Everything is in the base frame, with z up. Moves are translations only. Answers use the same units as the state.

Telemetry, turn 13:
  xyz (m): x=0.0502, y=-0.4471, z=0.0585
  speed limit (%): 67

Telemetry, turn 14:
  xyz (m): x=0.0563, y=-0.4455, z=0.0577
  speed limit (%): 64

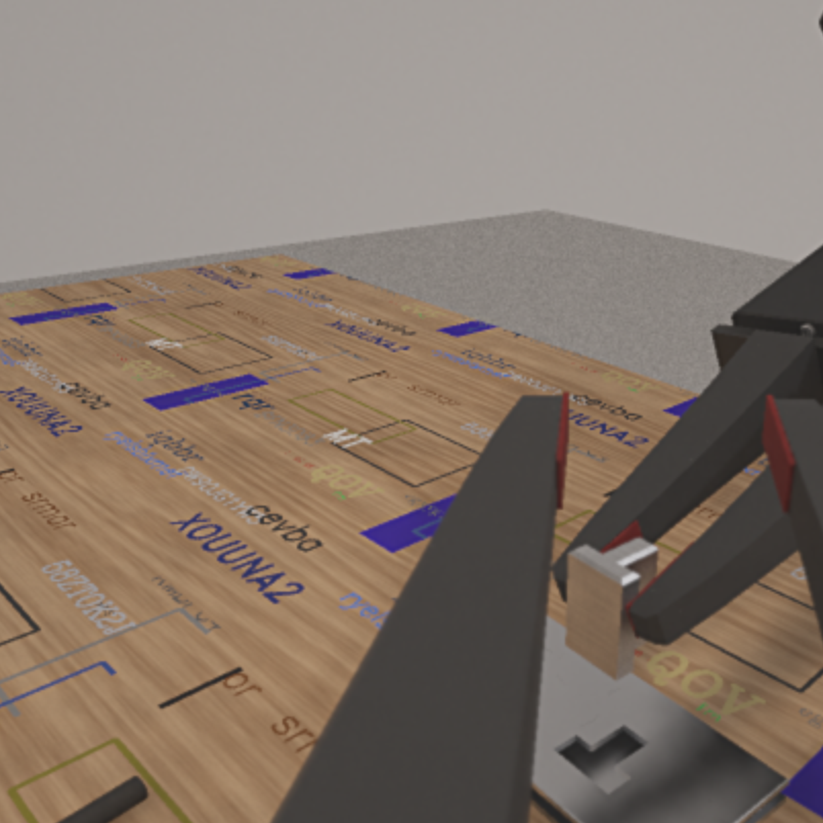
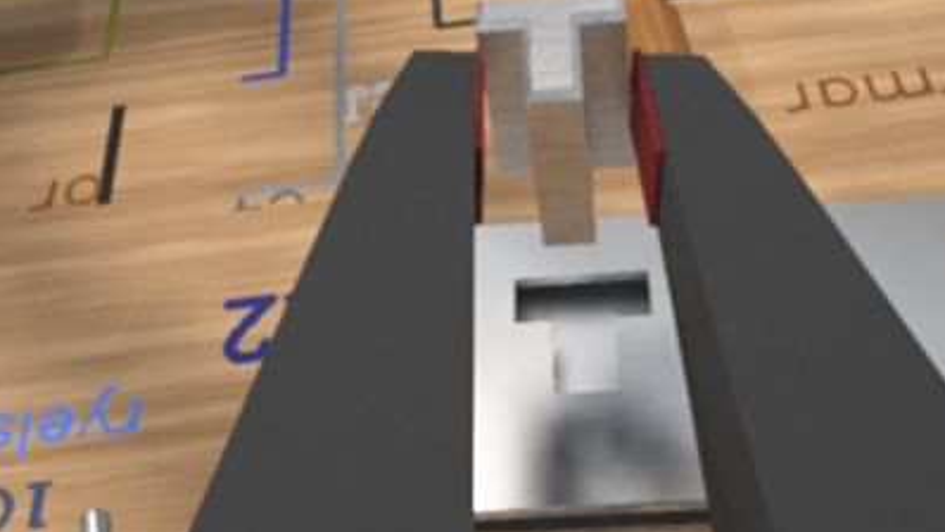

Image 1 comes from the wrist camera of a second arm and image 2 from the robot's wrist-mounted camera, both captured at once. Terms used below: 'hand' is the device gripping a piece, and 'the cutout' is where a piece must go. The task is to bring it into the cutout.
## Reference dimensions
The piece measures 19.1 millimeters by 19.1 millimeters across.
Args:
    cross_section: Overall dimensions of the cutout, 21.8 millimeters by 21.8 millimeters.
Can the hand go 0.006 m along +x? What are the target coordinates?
x=0.0623, y=-0.4455, z=0.0577
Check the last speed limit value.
64%
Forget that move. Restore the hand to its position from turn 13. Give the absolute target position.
x=0.0502, y=-0.4471, z=0.0585
